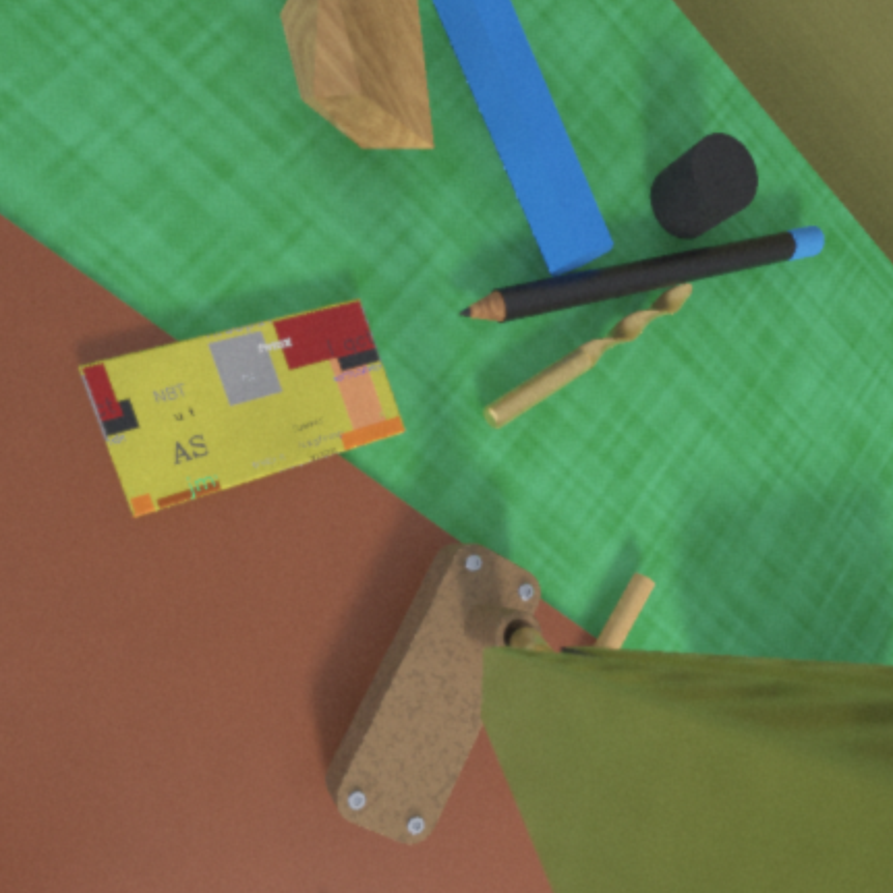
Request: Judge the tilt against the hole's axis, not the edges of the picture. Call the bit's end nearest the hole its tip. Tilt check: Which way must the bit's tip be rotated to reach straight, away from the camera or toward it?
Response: The tip must be rotated 20° toward the camera.
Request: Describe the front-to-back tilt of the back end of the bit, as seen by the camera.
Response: Leaning toward the camera
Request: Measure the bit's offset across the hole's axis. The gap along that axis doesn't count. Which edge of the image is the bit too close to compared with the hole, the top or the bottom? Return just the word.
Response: bottom
